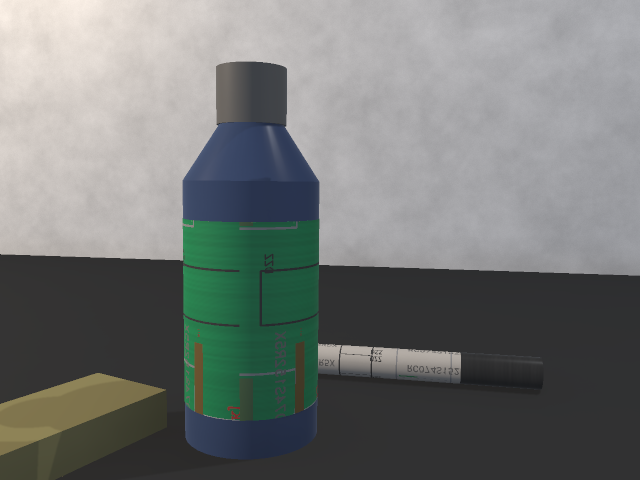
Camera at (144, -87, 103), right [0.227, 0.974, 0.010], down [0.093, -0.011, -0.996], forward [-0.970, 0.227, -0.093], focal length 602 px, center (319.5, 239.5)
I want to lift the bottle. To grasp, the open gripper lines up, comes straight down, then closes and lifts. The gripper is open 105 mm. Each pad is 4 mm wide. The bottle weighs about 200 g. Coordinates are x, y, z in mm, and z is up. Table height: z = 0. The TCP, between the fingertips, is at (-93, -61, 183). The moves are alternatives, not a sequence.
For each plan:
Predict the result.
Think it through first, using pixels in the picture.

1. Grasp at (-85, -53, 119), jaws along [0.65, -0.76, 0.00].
Open fingertips: (158, 131) and (348, 149)
Their height above the table: 119 mm
Way in: clear.
The fingers overlap it by 30 mm from their tips.
They meet a corner or a slope.
That's too steep for friction to hold.
Answer: It slips out as the fingers close.

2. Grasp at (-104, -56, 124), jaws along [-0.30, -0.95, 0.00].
Open fingertips: (130, 131) and (385, 132)
Their height above the table: 124 mm
Way in: clear.
The fingers overlap it by 25 mm from their tips.
Width at the pads: 27 mm
Once gripped, the pads press on it about 10° from head-on.
Weight: about 200 g
Center of mass: (251, 283), 4 mm horizontally from the middle of where it's gripped
The pads can hold that.
Answer: It's held firmly, and lifts cleanly.

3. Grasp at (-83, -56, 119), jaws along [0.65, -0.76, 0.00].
Open fingertips: (148, 128) and (343, 147)
Their height above the table: 119 mm
Way in: clear.
The fingers overlap it by 29 mm from their tips.
They only catch its edge, so the first finger pushes it aside.
Answer: A finger catches its edge, and pushes it aside.
